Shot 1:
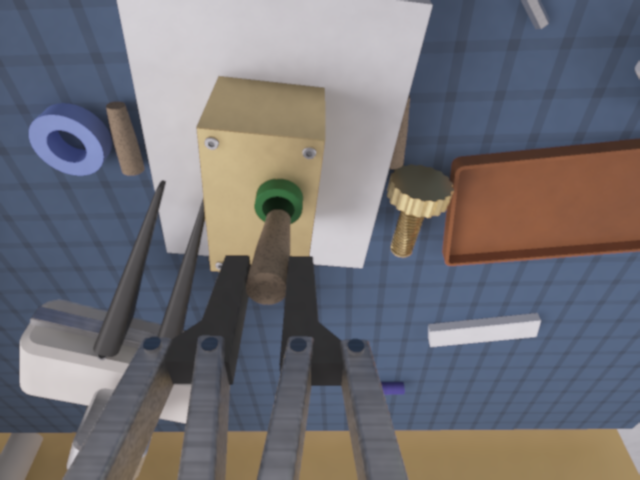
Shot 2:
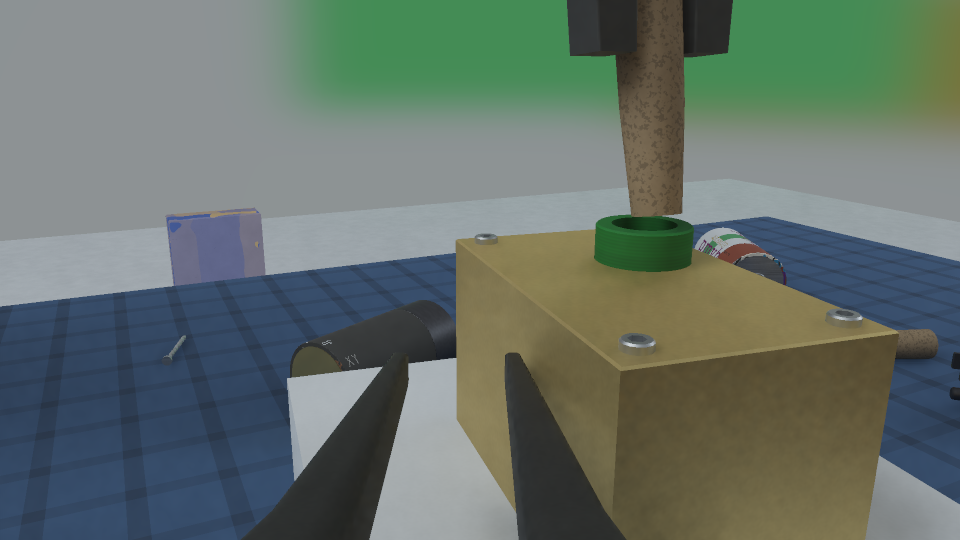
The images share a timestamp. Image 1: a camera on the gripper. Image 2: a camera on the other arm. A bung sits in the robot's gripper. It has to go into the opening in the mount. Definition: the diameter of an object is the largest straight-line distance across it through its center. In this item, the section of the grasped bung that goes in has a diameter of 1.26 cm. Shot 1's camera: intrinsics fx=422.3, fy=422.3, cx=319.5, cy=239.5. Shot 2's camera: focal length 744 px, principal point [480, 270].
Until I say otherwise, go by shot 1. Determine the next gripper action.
Tilt the bung's rear end 10° away from the camera, pivoting on its tip. Shift the bung 0.6 mm left and 3.7 mm toward the camera. Then push it straight in.
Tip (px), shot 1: [278, 220]
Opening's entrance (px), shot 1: [278, 209]
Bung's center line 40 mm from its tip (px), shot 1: [267, 283]
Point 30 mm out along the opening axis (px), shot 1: [271, 263]
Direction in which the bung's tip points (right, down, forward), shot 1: [0.01, -0.55, 0.83]
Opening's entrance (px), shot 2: [644, 223]
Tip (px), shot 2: [656, 214]
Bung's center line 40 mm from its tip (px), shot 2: [647, 7]
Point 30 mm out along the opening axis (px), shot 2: [654, 71]
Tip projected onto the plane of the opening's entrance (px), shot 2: [655, 227]
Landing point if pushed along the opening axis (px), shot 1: [278, 216]
